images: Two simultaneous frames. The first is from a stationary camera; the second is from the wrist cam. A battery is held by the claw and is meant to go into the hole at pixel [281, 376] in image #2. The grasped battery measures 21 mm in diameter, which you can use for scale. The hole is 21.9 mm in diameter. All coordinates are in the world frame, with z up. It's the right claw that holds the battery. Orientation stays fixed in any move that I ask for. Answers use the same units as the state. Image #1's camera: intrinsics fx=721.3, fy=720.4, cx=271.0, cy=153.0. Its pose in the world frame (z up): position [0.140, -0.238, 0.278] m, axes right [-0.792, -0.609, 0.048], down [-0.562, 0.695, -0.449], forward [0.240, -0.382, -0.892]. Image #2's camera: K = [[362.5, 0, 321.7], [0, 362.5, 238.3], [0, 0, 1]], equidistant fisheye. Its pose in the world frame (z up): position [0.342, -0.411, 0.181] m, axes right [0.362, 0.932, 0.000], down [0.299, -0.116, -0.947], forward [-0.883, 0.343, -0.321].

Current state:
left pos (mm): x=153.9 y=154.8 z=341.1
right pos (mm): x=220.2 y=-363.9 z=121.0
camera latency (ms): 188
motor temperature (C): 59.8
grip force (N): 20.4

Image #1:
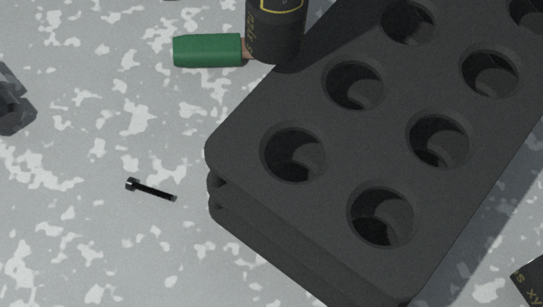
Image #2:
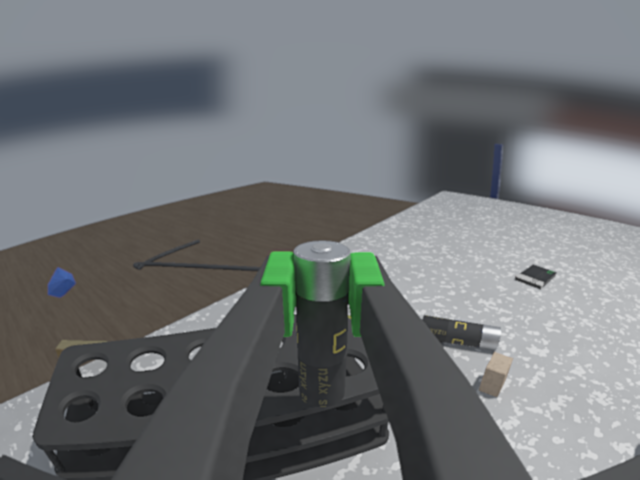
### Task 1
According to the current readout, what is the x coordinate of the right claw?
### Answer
220.2
